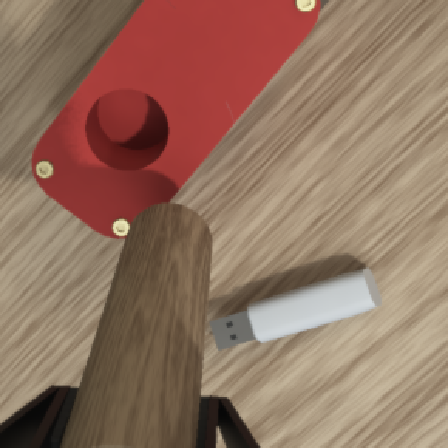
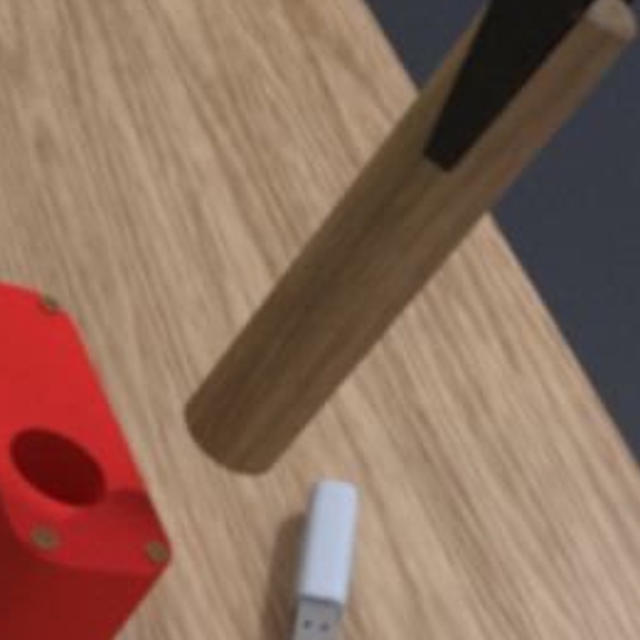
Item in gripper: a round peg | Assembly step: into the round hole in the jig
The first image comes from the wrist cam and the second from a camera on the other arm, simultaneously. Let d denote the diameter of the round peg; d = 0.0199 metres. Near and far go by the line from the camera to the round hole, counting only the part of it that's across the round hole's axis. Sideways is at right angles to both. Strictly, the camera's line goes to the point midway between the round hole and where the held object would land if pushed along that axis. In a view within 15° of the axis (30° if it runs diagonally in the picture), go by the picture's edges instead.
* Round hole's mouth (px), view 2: (58, 467)
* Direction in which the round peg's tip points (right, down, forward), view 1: [0.12, -0.31, 0.94]
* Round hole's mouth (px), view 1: (126, 130)
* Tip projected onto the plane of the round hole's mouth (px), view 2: (171, 516)
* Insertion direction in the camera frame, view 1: [0.12, -0.27, 0.96]
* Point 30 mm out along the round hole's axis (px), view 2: (132, 347)
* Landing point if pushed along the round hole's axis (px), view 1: (175, 213)
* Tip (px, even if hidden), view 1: (169, 241)
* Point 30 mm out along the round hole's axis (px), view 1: (110, 162)
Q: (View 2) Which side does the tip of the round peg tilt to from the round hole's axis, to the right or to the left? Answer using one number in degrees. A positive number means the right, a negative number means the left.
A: -2.6
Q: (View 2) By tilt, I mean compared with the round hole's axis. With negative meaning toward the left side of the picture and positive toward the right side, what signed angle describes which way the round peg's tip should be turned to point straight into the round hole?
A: +2.6°
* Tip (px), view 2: (226, 439)
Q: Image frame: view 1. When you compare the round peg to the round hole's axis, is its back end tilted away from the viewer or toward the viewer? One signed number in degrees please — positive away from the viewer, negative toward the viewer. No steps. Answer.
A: 2.5
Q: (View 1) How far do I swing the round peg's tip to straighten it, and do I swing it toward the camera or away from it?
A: 2.5°, away from the camera
